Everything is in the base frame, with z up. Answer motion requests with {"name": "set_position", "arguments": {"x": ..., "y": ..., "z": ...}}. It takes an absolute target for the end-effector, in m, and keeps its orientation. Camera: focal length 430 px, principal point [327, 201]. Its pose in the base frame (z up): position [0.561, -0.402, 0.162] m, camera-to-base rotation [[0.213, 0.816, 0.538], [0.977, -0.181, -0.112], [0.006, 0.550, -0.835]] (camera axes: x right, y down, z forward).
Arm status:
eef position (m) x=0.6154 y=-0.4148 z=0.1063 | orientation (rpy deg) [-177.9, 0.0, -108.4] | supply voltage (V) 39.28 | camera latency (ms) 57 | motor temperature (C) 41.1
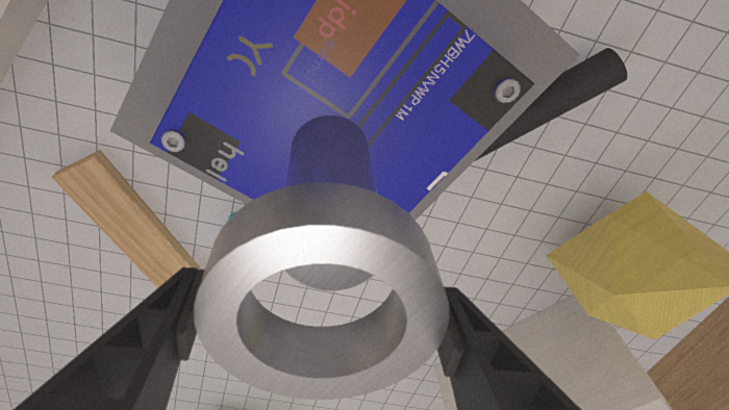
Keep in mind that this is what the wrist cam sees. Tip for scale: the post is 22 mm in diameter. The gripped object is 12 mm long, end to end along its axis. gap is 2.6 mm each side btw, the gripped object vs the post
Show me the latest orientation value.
[-177.9, 0.0, -108.4]
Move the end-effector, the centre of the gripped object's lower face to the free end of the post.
{"name": "set_position", "arguments": {"x": 0.6165, "y": -0.4130, "z": 0.1000}}
